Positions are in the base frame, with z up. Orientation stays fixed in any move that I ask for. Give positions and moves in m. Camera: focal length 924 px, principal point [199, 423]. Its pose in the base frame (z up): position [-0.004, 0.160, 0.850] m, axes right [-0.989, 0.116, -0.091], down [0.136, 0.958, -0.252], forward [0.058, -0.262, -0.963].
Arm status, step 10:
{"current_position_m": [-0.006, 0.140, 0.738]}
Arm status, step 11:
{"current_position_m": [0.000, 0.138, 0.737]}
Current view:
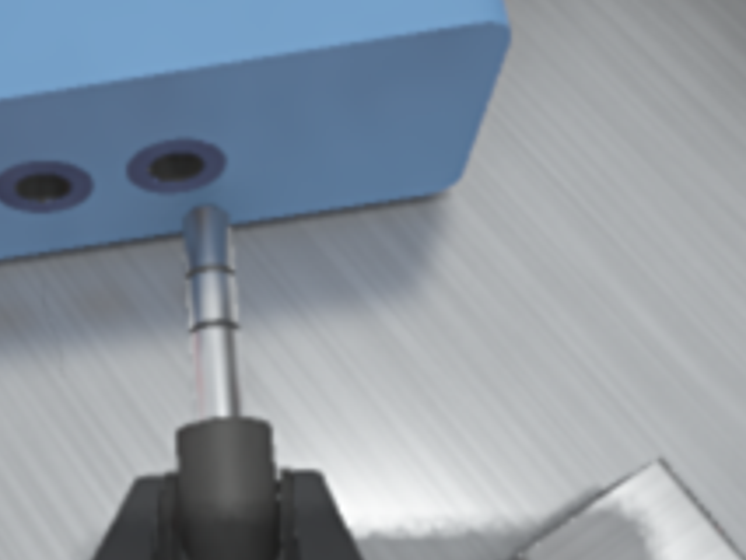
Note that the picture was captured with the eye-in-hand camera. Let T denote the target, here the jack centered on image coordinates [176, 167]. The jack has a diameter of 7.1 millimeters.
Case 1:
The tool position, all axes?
[0.000, 0.138, 0.737]
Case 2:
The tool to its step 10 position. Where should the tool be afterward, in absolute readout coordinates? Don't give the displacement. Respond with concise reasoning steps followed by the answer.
Now at [0.000, 0.138, 0.737]
Move by [-0.006, 0.002, 0.001]
x: 0.000 - 0.006 = -0.006
y: 0.138 + 0.002 = 0.140
z: 0.737 + 0.001 = 0.738
So: [-0.006, 0.140, 0.738]
